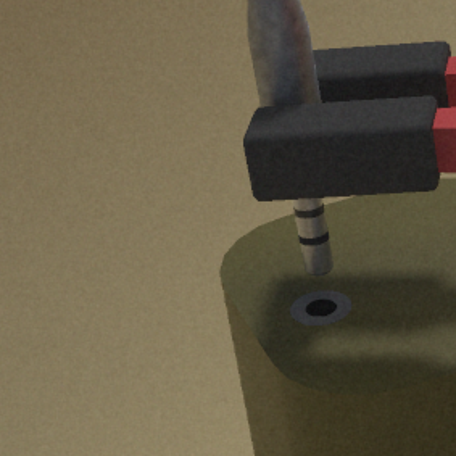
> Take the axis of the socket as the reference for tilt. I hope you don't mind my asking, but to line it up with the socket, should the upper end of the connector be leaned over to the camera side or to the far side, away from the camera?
Camera side
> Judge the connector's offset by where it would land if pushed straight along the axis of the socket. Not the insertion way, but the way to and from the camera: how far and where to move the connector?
3.6 mm closer to the camera
